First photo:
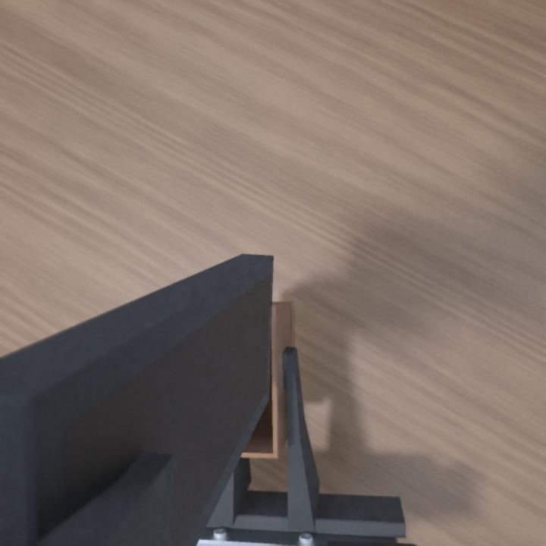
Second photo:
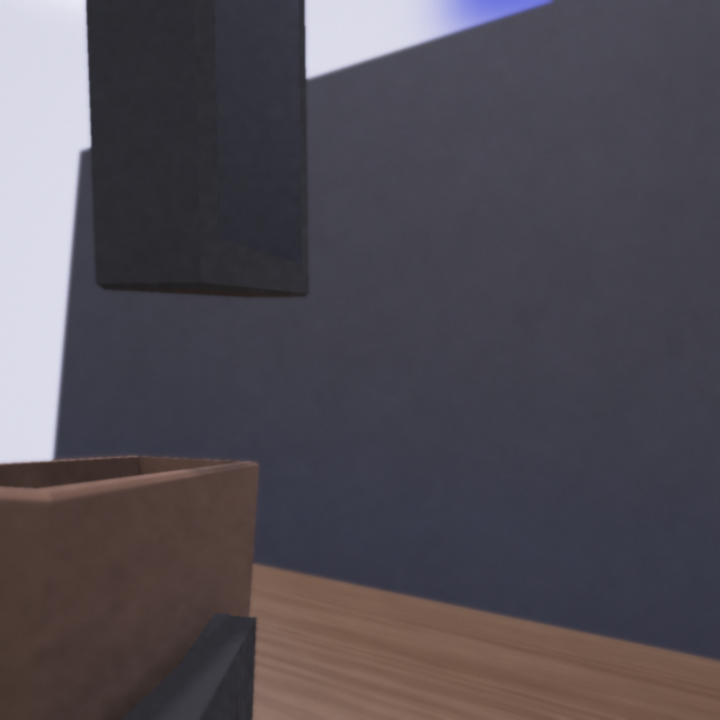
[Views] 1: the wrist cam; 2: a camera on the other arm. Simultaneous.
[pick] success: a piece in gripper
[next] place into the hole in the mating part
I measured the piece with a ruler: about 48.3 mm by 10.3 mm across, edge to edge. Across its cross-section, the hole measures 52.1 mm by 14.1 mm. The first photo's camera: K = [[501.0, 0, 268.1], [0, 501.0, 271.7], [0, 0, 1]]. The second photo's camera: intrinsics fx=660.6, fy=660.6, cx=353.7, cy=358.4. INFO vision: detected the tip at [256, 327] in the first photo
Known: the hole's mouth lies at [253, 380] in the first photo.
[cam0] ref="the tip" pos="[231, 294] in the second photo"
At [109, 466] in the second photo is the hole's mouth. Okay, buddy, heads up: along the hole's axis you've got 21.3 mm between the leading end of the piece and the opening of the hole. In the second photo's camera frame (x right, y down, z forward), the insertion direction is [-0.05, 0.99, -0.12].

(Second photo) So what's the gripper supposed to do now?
Tilt the piece's rear end 6 degrees right and 10 degrees to the far side, pivoting on its tip. Twist it 5 degrees counterclockwise, as seen from its rear end. Move the piece 11.3 mm left and 17.8 mm to the near side. Then slide it straight in.
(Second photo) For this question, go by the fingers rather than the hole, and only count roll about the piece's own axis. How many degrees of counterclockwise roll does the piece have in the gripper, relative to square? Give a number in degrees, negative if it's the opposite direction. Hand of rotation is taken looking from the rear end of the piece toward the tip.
1
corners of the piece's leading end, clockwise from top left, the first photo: [244, 255], [272, 257], [267, 397], [241, 394]
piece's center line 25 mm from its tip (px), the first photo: [236, 349]
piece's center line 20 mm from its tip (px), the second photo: [228, 135]
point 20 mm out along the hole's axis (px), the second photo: [128, 259]
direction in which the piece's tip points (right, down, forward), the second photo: [0.01, 1.00, 0.08]
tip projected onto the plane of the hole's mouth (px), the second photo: [219, 462]
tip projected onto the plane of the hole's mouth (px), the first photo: [266, 324]
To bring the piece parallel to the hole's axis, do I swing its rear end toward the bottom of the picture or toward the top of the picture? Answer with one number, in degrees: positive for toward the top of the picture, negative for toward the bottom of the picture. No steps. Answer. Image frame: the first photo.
12
